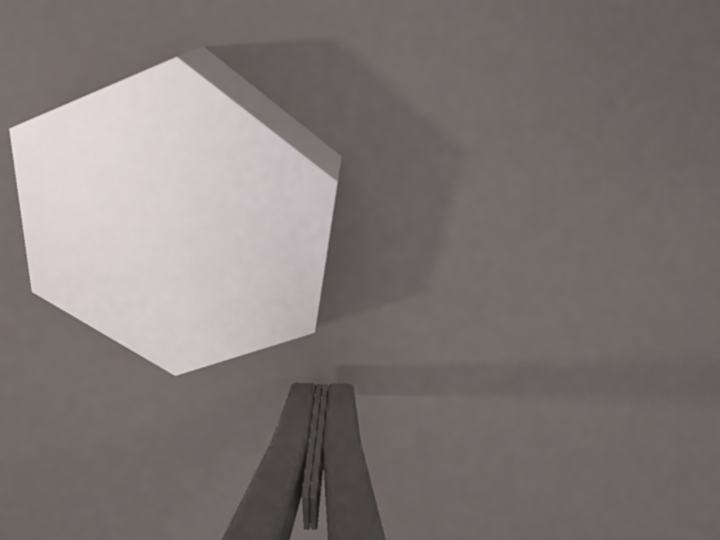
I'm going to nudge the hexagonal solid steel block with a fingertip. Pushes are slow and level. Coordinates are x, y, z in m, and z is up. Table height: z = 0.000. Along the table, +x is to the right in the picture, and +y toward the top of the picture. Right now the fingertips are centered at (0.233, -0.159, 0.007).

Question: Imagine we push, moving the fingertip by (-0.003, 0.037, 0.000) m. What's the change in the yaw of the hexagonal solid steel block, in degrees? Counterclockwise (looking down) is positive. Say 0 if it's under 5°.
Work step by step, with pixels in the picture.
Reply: The push goes from (322, 398) to (303, 263).
In the picture, it goes mostly up.
The center of mass is at (188, 223).
The push's line passes right of the center of mass.
Pushing up, right of the center of mass, turns it counterclockwise.
Answer: 18
